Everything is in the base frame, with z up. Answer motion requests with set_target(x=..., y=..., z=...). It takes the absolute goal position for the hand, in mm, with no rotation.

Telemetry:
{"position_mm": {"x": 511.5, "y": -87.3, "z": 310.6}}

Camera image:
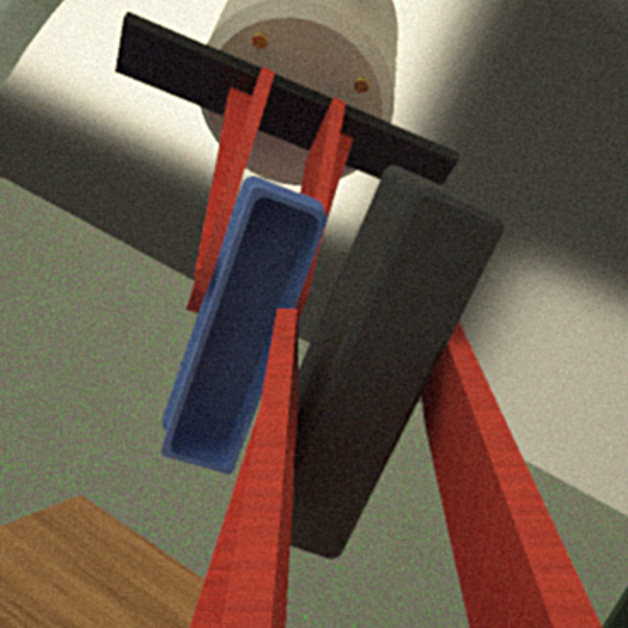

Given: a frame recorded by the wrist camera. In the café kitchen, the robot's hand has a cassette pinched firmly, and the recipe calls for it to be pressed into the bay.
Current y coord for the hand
-87.3 mm
